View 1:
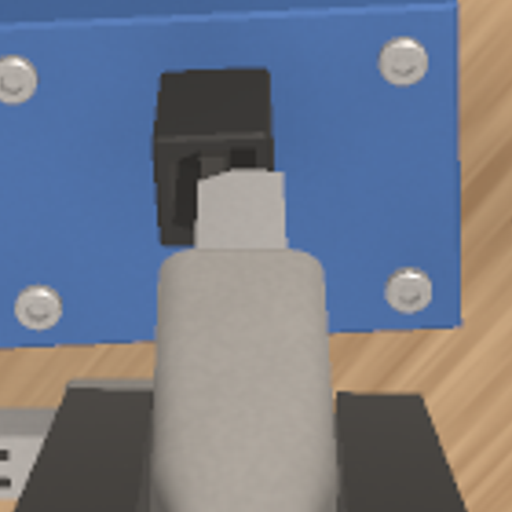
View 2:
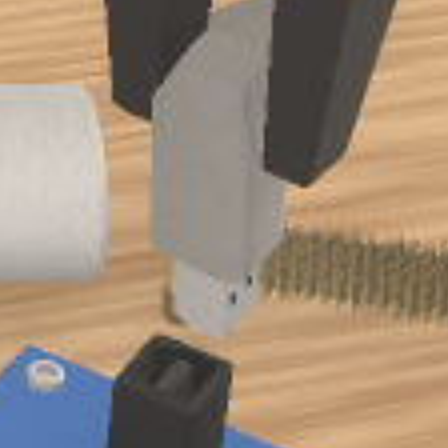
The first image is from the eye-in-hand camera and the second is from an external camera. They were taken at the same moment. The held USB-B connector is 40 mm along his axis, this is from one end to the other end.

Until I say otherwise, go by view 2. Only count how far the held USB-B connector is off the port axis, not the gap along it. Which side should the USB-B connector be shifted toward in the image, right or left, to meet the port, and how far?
Left, 3.6 mm

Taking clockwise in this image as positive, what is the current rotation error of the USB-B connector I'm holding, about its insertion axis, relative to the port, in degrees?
+4°

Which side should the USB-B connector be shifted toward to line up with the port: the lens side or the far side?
the lens side

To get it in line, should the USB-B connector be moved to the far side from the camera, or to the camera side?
To the camera side, 1.9 mm.

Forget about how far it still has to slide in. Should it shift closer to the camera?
Yes

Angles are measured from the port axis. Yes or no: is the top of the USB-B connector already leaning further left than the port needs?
yes

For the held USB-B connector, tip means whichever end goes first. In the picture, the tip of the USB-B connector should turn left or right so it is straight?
left

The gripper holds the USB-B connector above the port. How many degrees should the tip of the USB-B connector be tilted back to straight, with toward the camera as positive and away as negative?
+10°
